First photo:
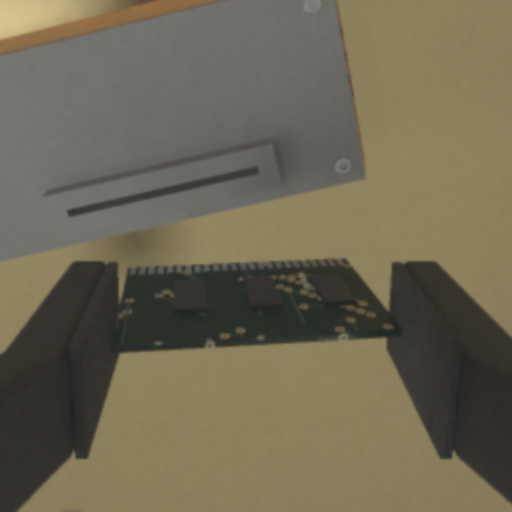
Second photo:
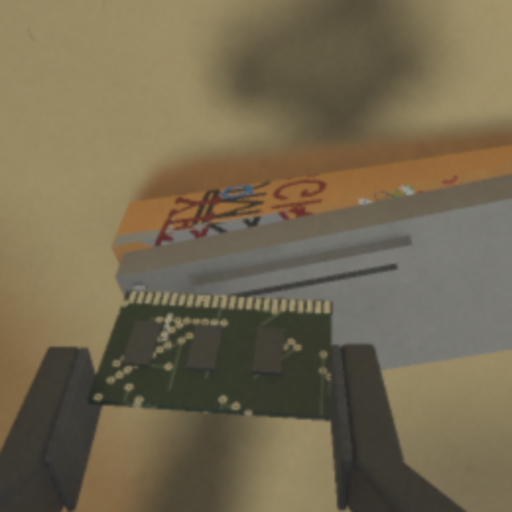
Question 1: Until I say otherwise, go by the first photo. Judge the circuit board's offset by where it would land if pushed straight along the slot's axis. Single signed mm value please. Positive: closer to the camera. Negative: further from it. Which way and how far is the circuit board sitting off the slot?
-9
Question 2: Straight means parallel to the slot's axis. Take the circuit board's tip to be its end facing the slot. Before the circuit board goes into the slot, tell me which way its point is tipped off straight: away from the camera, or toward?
Away
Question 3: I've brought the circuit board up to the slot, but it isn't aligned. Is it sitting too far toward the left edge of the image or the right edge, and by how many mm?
The right edge, 19 mm
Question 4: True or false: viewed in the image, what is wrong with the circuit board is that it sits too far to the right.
True
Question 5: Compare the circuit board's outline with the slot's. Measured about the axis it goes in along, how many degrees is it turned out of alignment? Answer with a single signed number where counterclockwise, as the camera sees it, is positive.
-13.5 degrees
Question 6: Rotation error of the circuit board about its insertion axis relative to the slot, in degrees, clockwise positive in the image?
+13.5
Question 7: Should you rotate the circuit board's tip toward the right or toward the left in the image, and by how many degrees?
Toward the right, 3.6°
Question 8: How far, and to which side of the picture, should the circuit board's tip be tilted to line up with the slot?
3.6° to the right
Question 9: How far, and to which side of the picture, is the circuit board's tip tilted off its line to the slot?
3.6° to the left
